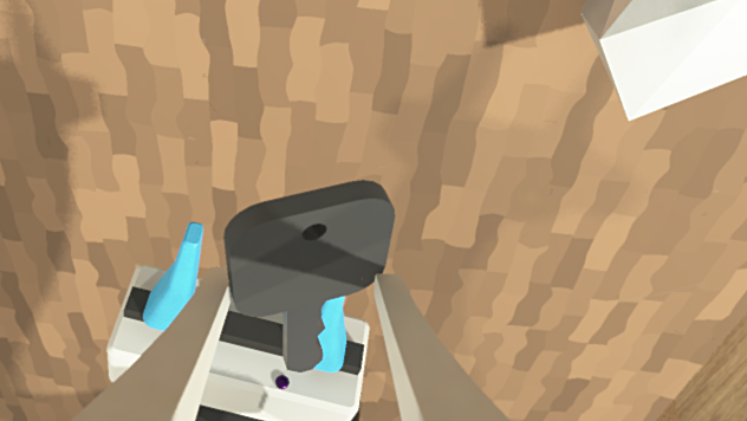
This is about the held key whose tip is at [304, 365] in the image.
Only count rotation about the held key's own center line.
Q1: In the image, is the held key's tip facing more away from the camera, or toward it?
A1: Away
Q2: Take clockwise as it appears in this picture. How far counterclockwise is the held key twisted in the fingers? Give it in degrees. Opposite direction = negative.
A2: +19
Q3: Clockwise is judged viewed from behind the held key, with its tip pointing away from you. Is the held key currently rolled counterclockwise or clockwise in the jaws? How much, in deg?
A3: Counterclockwise, 19°
